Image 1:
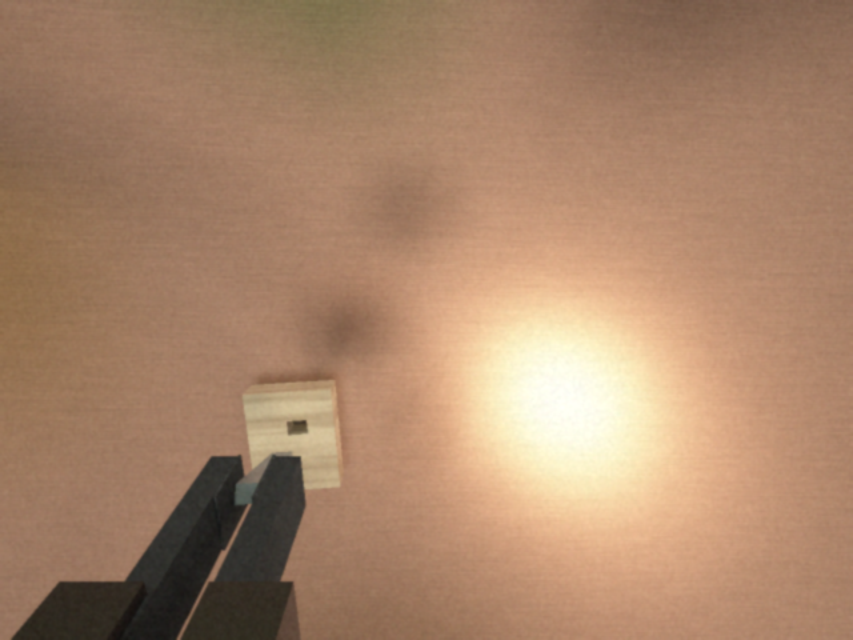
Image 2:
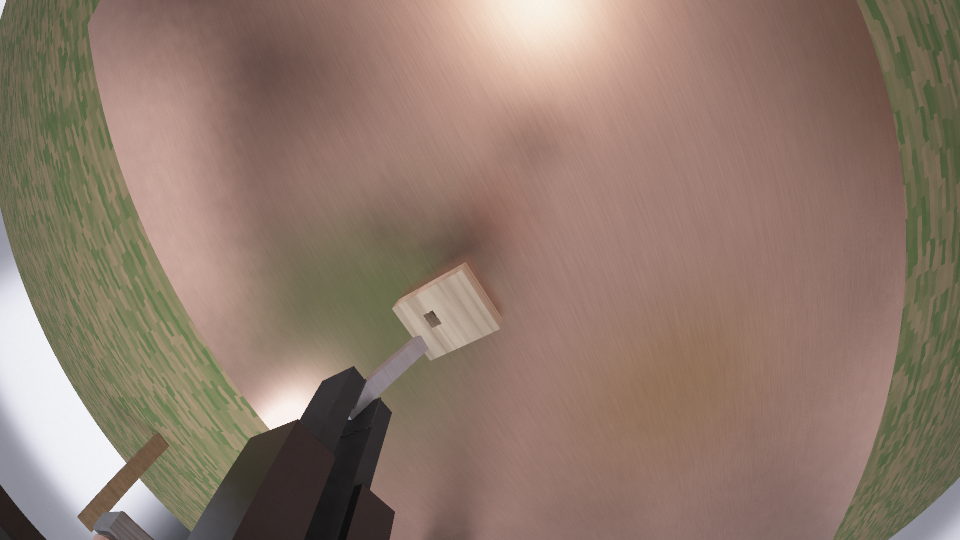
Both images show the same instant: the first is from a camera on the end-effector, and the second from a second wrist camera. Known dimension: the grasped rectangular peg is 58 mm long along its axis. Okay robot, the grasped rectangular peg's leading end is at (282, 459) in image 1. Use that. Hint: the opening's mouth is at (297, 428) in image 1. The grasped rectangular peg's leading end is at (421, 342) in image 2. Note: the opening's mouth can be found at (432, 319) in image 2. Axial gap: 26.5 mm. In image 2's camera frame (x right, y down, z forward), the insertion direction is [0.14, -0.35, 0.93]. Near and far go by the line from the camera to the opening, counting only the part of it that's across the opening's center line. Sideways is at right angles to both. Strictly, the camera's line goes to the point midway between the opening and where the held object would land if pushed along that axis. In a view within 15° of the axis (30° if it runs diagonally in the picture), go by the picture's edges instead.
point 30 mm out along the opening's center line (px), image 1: (279, 460)
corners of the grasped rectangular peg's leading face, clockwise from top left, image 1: (272, 452), (292, 451), (292, 465), (272, 467)
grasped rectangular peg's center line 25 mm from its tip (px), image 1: (271, 471)
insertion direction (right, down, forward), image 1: [-0.04, -0.19, 0.98]
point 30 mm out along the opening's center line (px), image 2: (417, 347)
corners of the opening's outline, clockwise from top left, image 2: (422, 315), (432, 310), (441, 323), (431, 328)
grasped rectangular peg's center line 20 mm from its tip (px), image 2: (397, 364)
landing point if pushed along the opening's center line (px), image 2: (433, 319)
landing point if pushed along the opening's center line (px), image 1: (297, 430)
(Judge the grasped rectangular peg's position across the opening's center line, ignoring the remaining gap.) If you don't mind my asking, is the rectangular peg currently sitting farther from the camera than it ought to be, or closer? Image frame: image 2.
closer
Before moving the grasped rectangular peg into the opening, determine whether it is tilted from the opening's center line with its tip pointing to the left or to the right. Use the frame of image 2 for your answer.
right
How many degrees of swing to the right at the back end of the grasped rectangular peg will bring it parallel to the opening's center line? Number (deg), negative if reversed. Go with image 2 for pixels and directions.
15
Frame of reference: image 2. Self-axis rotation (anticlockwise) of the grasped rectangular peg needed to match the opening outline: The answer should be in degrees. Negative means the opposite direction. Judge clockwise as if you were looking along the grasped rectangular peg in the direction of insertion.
3
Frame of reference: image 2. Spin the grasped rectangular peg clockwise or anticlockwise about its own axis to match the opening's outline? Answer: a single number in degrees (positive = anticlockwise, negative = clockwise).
3
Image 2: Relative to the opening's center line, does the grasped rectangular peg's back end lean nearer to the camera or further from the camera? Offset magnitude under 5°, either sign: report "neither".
further
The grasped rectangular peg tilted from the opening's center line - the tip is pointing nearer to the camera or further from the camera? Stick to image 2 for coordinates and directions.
nearer
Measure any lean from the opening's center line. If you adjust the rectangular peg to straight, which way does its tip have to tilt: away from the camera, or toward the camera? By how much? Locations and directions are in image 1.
Toward the camera, 20 degrees
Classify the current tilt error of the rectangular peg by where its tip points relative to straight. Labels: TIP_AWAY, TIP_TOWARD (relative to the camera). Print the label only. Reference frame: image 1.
TIP_AWAY
